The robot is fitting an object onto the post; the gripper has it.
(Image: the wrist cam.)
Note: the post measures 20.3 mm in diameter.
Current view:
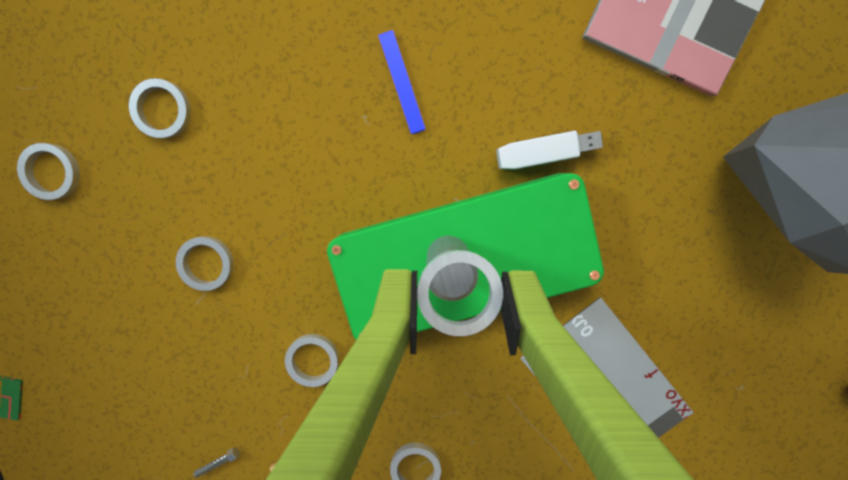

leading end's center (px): (458, 291)
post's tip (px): (452, 277)
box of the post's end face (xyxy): [431, 256, 473, 297]
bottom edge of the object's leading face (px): (458, 332)
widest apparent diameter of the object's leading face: 83 px
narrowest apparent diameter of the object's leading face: 81 px
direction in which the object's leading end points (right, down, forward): [0.00, -0.06, 1.00]
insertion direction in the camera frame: [0.01, -0.15, 0.99]
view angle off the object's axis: 11°
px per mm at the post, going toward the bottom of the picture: 2.5
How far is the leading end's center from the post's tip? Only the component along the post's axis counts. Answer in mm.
Unclear from nearly end-on: probably 5 to 23 mm. A look from the side would settle it.
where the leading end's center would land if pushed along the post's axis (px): (455, 277)
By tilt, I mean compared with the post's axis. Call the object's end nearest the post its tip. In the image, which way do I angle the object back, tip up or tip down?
Tip up
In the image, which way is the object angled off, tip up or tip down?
Tip down
